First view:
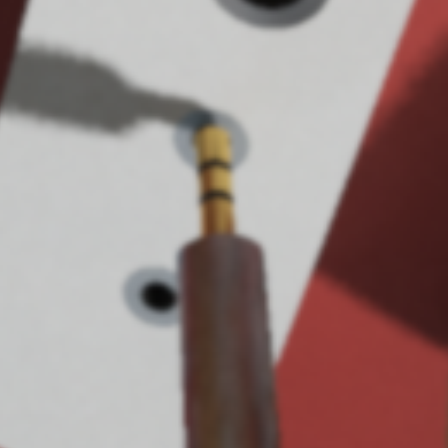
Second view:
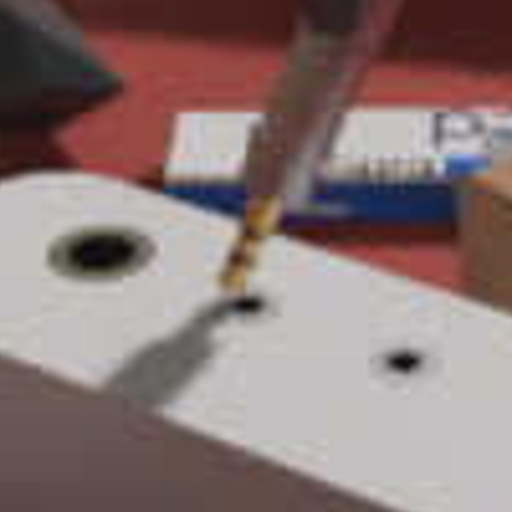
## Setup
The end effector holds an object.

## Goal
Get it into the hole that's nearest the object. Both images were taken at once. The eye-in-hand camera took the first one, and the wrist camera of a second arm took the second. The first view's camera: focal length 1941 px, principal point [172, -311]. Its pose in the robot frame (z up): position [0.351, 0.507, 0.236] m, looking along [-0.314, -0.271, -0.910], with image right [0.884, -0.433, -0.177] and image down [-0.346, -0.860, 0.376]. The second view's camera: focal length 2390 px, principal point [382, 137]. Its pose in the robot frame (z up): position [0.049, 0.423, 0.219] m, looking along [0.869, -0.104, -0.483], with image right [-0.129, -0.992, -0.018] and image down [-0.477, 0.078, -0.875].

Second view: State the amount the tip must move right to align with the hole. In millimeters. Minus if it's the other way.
1.9

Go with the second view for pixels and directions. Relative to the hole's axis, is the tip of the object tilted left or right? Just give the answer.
Left

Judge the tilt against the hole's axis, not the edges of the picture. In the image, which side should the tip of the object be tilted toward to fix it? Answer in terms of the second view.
Right

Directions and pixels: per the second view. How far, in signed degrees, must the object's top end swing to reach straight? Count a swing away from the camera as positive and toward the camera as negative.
-3.0°

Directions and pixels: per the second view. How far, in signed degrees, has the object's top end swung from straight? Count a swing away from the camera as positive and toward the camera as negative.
+3.0°

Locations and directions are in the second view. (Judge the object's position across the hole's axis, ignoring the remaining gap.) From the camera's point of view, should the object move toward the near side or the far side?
Toward the near side.

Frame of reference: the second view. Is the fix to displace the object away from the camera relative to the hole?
No
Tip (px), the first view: [211, 133]
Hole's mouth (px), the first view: [211, 141]
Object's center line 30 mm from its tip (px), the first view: [230, 416]
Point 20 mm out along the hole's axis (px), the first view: [177, 268]
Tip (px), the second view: [228, 289]
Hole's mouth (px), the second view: [246, 305]
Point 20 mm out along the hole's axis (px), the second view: [238, 151]
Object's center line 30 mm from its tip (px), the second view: [328, 61]
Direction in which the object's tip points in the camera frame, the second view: [-0.38, 0.84, 0.37]
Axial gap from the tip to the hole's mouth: 1.6 mm
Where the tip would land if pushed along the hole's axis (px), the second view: [229, 301]
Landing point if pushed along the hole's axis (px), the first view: [214, 123]

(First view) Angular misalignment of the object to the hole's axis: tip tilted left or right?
Left

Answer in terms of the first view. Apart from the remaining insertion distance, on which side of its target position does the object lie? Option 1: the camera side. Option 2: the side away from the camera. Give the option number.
1
